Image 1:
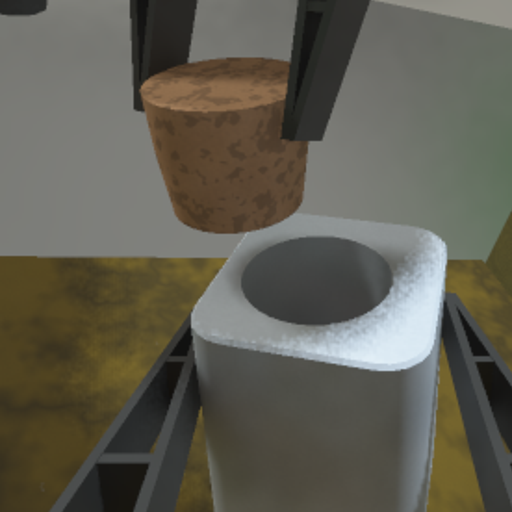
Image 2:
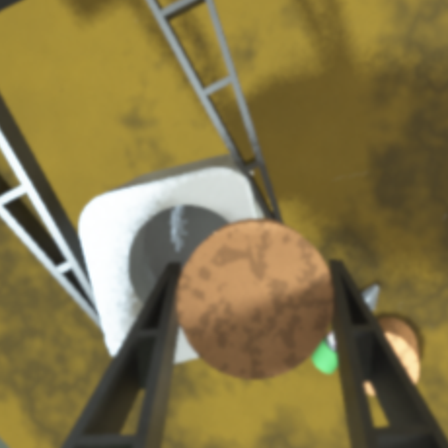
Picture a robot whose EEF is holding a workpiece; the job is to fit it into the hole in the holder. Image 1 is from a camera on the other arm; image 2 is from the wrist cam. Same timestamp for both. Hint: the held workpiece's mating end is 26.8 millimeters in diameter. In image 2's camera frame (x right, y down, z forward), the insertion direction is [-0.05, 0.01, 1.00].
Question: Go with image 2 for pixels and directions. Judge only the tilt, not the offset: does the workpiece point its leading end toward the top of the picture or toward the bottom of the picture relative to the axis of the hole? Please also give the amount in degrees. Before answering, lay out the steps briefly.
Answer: Leading end at (255, 273)
20 mm back along its center line: (255, 296)
If it were straight, that would be at (254, 299)
The difference has a component of 2.7 px toward the top of the picture
At about 5.41 px/mm, that's 2.7 / 5.41 = 0.5 mm
Its back end leans asin(0.5 / 20) = 1° that way, so its leading end points toward the bottom of the picture
Answer: Down, 1°

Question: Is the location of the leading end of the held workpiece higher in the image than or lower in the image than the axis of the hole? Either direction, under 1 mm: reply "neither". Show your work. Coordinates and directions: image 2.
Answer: Leading end at (255, 273), hole at (186, 263)
Gap along the axis ≈ 12.1 mm
Pushed straight in, it lands at (255, 261)
Its miss has a component of 1.6 px toward the top of the picture
Scale that way ≈ 4.3 px/mm
Offset = 1.6 / 4.3 = 0.4 mm
Answer: neither

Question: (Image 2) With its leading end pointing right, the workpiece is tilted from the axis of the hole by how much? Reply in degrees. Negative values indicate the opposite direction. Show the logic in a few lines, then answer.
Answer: Leading end at (255, 273)
20 mm back along its center line: (255, 296)
If it were straight, that would be at (254, 299)
The difference has a component of 0.8 px right
At about 5.4 px/mm, that's 0.8 / 5.4 = 0.1 mm
Its back end leans asin(0.1 / 20) = 0° that way
Answer: 0
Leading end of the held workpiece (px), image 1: (239, 199)
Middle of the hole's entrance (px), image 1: (316, 275)
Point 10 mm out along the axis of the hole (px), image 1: (315, 228)
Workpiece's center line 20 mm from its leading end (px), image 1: (228, 96)
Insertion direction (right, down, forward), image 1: [0.01, 0.92, 0.40]
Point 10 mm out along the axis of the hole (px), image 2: (181, 273)
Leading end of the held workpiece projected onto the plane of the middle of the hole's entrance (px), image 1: (243, 254)

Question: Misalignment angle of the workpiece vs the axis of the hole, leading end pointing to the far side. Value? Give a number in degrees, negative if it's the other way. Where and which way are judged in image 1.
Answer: 1

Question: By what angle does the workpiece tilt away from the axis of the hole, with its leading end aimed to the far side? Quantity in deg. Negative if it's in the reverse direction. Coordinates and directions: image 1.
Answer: 1
